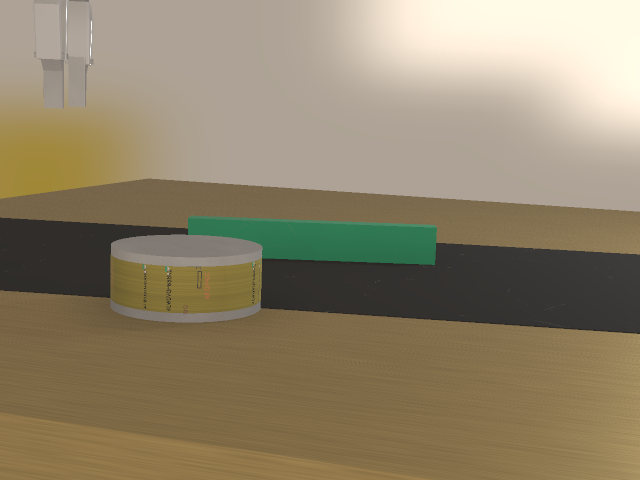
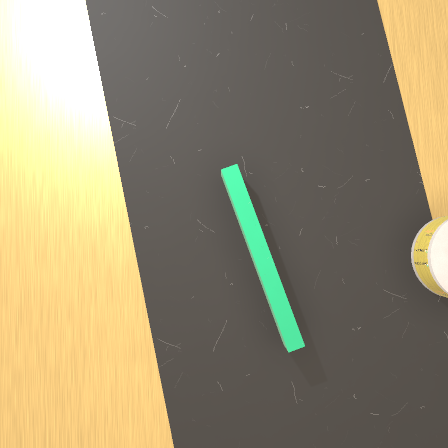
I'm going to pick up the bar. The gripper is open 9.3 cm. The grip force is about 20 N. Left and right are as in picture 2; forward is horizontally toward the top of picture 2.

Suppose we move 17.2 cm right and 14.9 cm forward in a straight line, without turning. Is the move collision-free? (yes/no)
yes
